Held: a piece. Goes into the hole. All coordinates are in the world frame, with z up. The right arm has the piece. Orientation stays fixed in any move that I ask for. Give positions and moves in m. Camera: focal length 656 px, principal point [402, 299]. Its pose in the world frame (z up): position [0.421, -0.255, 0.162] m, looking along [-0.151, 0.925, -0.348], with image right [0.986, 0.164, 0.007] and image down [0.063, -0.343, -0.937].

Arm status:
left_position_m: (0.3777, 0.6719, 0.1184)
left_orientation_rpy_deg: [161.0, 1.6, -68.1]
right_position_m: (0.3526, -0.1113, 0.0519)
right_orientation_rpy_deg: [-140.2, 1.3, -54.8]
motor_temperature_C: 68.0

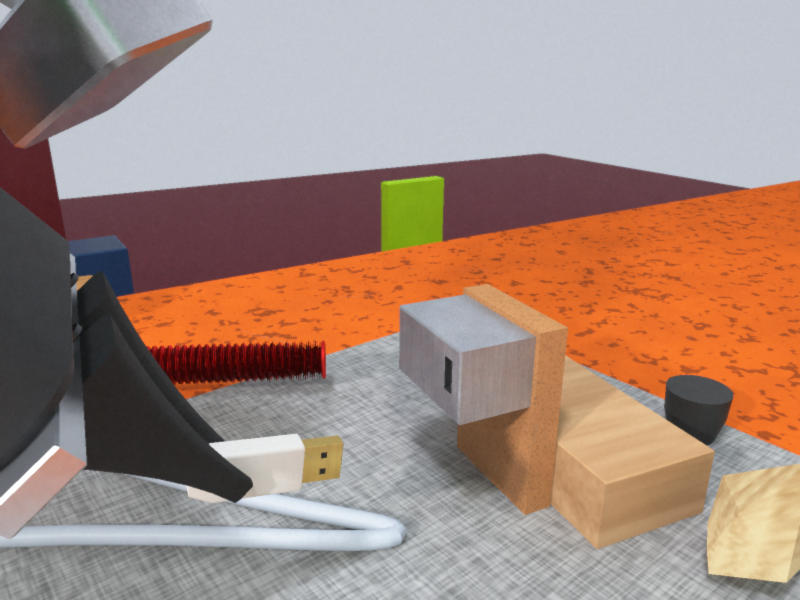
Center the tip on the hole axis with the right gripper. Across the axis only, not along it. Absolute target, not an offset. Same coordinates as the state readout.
(0.3430, -0.0976, 0.0610)
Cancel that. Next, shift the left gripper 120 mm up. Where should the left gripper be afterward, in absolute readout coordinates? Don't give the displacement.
(0.3777, 0.6719, 0.2384)
